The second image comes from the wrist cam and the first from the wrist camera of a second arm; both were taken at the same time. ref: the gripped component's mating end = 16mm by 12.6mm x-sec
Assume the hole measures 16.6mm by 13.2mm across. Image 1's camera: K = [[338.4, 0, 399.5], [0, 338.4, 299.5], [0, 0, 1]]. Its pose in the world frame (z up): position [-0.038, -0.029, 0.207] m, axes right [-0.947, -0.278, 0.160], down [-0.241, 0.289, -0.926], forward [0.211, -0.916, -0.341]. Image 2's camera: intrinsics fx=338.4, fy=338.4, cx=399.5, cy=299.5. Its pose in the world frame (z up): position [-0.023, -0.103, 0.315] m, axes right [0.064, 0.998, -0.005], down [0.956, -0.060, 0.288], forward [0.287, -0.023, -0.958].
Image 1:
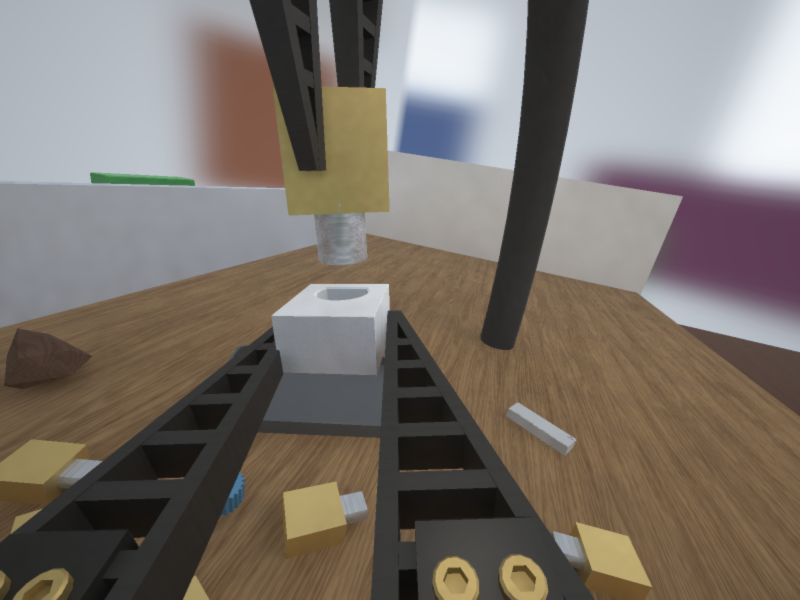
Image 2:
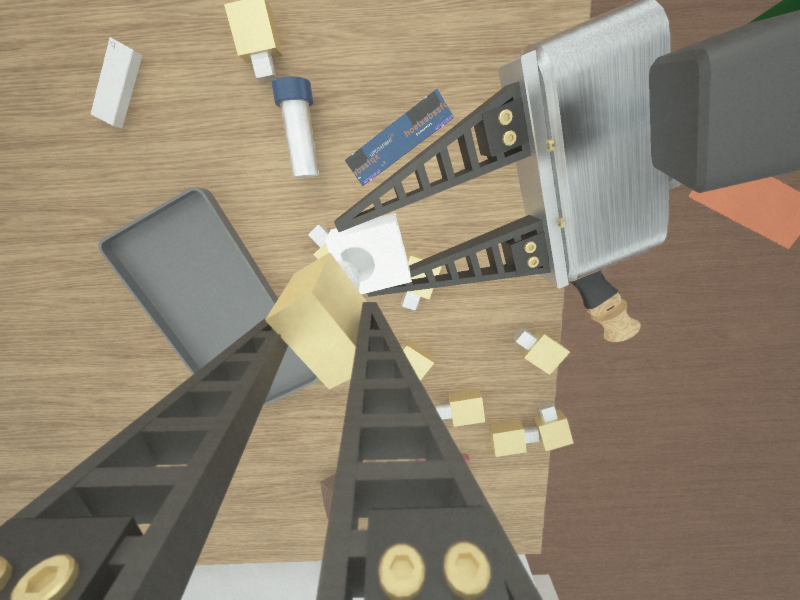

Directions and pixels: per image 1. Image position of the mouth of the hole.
(342,291)
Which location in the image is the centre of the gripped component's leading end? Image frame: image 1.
(343,260)
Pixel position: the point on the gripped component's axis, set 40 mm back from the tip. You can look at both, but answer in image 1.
(333,126)
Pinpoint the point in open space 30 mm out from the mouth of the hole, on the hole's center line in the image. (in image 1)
(334,195)
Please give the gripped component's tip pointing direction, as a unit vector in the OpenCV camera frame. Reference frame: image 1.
[0.02, 0.95, 0.32]
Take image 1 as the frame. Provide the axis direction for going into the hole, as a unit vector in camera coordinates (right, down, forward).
[0.02, 0.95, 0.32]
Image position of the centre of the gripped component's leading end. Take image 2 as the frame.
(341,278)
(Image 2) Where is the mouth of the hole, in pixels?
(355,265)
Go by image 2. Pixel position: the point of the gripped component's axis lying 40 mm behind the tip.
(325,329)
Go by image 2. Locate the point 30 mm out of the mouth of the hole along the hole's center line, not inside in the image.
(348,296)
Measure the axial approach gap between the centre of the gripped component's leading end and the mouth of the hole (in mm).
9.3 mm
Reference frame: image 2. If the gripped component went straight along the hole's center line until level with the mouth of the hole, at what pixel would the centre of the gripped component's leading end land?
(344,269)
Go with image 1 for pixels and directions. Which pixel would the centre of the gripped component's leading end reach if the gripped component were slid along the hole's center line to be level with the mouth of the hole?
(345,286)
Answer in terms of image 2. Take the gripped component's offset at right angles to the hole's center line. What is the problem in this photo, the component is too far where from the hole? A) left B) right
A
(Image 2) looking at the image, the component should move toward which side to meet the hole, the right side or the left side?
the right side
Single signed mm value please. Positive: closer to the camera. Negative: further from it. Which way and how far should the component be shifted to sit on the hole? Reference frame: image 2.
3.2
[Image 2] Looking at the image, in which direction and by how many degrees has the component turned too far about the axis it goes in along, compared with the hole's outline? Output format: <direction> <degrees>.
counterclockwise 16.4
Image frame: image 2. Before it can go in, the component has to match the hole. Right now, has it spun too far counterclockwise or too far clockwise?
counterclockwise
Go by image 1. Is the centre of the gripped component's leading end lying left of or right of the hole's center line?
Right
